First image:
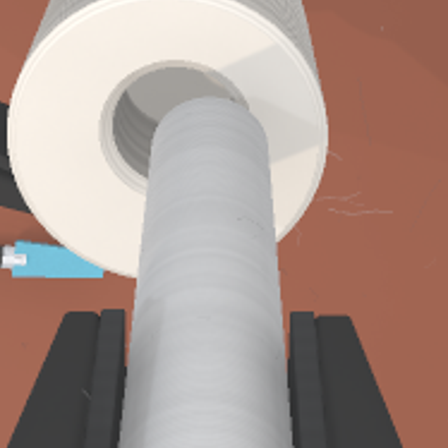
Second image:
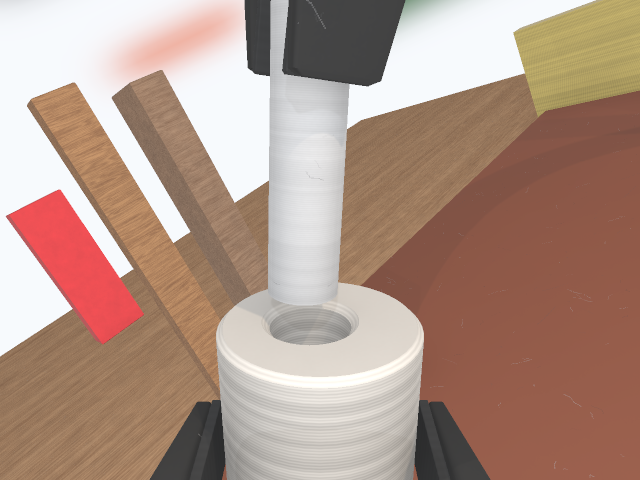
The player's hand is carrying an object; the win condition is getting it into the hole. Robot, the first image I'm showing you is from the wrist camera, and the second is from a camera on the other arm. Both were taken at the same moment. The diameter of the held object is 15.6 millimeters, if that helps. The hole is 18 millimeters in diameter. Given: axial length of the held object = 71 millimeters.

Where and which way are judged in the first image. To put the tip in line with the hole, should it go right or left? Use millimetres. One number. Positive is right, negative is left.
-4.6
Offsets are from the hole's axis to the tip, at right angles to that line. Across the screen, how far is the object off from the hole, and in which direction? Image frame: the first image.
4.6 mm to the right
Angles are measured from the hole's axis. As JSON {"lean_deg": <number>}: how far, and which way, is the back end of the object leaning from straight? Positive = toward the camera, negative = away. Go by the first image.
{"lean_deg": -3}
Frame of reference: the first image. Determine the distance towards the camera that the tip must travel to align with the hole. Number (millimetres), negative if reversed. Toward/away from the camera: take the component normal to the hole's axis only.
0.0
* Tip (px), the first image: (209, 150)
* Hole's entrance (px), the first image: (176, 132)
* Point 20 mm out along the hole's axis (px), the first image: (170, 204)
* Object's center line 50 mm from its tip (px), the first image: (206, 416)
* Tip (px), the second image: (302, 290)
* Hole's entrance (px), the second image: (310, 319)
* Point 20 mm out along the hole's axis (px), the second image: (309, 232)
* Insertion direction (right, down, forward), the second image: [0.00, 0.95, 0.32]
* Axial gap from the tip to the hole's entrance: 5.0 mm
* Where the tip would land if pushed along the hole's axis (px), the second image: (302, 310)
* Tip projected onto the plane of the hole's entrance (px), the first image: (210, 133)
